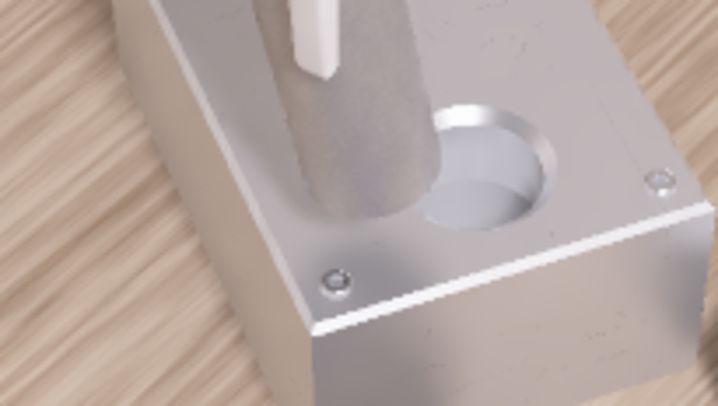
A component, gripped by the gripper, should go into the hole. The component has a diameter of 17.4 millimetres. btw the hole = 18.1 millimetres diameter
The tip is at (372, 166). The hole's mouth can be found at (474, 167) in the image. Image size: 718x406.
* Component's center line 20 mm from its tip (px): (342, 53)
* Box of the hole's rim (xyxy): [404, 115, 544, 221]
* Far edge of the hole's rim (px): (474, 115)
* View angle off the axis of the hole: 41°
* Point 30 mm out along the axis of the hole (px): (479, 5)
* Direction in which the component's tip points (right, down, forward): [0.16, 0.62, 0.77]
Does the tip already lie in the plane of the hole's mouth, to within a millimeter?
No
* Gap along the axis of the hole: 12 mm
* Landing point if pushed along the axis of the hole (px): (373, 230)
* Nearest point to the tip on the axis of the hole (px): (476, 102)
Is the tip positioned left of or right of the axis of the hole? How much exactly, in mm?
Left, 13 mm
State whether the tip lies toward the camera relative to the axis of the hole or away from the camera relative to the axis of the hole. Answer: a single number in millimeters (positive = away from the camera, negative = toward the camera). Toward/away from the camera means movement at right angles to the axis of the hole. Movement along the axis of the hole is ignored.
-11
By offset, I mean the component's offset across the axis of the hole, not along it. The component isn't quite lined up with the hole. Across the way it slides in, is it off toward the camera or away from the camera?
toward
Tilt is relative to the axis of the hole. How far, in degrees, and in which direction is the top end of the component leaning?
10° to the left
